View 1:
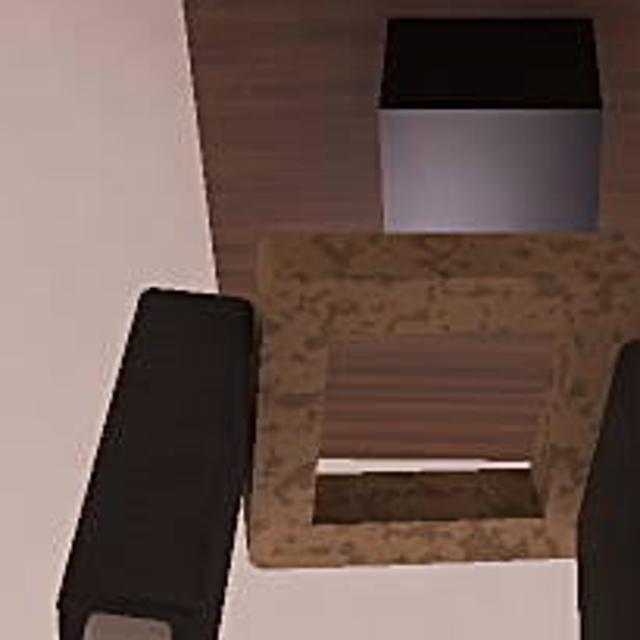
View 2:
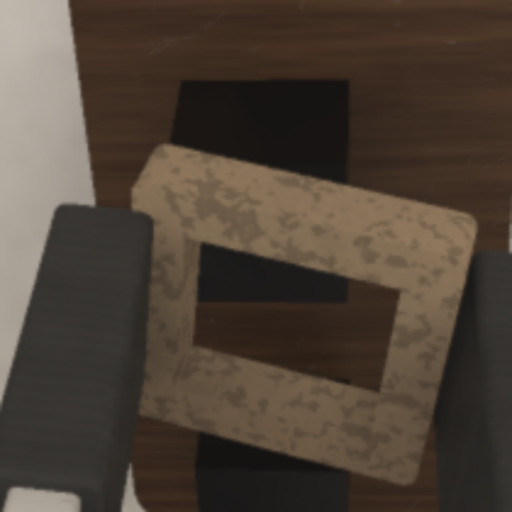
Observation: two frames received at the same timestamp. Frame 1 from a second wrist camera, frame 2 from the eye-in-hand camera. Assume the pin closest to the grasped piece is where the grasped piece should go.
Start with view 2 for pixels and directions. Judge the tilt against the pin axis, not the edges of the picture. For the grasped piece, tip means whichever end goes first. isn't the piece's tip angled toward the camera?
yes
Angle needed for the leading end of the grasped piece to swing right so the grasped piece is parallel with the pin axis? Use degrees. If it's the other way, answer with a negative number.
-11
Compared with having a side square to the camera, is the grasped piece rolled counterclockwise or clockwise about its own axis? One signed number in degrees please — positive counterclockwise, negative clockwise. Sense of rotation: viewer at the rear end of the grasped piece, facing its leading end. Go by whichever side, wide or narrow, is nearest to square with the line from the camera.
9
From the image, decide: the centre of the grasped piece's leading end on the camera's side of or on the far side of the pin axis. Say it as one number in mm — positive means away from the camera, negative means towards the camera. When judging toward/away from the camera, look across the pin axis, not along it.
-7.1
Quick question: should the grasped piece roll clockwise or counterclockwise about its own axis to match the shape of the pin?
counterclockwise
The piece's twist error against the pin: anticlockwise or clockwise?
The twist error is clockwise.
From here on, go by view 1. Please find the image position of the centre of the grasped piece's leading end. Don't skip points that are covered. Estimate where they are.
(431,381)
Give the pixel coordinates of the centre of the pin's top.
(491,201)
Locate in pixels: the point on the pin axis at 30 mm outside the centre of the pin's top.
(489,408)
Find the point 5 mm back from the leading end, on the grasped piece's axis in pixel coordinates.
(440,417)
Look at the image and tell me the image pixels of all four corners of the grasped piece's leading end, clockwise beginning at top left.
(258,231), (637,230), (575,507), (241,518)
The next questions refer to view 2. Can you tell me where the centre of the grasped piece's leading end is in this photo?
(296,298)
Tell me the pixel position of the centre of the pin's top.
(259,235)
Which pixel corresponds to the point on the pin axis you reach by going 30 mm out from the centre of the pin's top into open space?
(242,416)
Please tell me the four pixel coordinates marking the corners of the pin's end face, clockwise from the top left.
(165,164), (347,164), (347,303), (178,301)
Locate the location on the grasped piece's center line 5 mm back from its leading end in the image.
(285,329)
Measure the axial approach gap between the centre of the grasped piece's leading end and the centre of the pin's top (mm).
19.0 mm
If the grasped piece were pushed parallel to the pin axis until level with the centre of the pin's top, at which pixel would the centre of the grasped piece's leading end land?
(302,191)
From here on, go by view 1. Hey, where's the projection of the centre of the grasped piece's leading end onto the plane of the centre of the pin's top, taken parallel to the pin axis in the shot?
(437,256)
